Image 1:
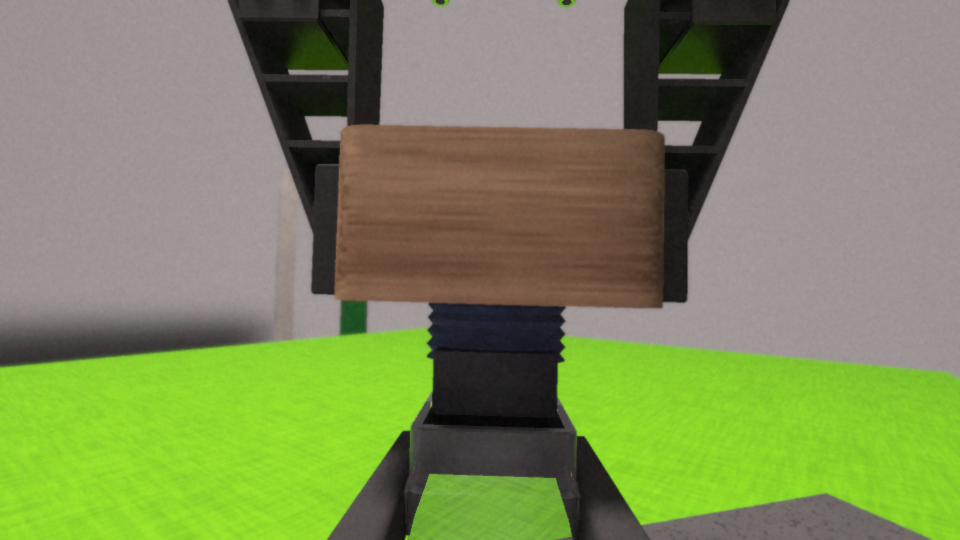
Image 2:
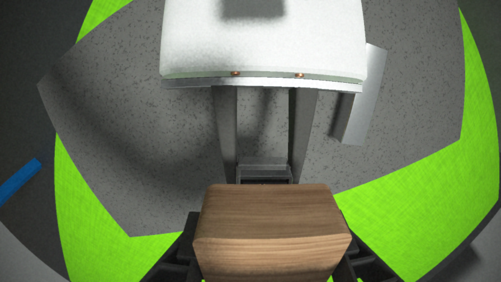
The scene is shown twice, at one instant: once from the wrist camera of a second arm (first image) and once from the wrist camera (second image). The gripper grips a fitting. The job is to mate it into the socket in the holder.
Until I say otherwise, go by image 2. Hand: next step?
Move the fitting 1.6 mm to the far side. Then guide it straight in.
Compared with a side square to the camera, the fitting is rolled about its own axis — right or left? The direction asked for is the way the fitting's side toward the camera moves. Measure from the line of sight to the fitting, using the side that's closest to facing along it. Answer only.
Right
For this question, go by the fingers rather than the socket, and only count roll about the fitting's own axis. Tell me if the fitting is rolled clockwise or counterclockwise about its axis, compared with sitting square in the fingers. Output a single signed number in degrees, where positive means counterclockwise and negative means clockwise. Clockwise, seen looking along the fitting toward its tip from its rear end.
0.0
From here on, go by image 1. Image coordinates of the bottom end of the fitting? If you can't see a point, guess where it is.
[494, 400]
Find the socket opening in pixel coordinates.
[493, 407]
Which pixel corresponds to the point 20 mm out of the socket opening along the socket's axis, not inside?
[495, 319]
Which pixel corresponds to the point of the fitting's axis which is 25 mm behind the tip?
[497, 290]
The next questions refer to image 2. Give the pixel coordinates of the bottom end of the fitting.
[263, 197]
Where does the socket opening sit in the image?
[263, 197]
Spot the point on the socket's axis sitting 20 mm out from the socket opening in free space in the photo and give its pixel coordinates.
[265, 221]
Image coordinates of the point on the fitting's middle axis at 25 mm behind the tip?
[266, 229]
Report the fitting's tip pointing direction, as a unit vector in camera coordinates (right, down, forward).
[0.00, -0.43, 0.90]
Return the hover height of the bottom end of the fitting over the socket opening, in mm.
1.8 mm
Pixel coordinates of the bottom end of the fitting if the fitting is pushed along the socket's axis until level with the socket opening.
[263, 195]
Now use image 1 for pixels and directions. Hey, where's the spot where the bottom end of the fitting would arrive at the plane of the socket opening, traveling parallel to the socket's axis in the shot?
[494, 408]
